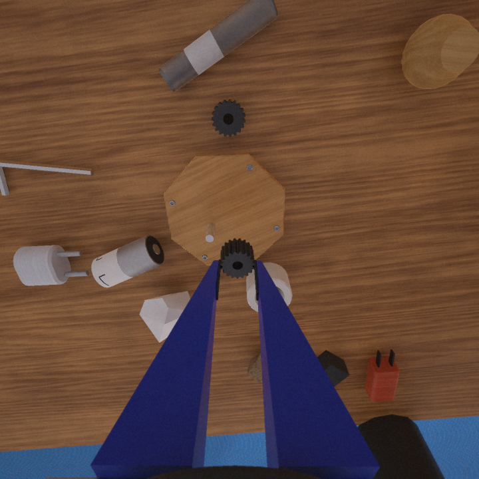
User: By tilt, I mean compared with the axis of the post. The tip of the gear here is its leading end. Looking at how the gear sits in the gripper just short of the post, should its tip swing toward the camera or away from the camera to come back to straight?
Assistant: Its tip should swing 7° away from the camera.

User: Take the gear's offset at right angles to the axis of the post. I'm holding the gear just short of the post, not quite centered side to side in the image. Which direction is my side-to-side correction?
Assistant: Leftward.

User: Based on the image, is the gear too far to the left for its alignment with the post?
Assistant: No

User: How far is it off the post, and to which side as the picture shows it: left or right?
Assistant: 19.7 mm to the right
